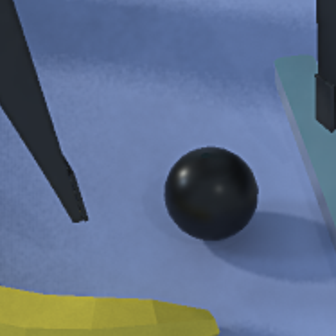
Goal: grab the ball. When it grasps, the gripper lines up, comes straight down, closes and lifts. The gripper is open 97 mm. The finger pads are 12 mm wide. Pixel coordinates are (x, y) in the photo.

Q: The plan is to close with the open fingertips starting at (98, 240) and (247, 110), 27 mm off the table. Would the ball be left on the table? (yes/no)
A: yes
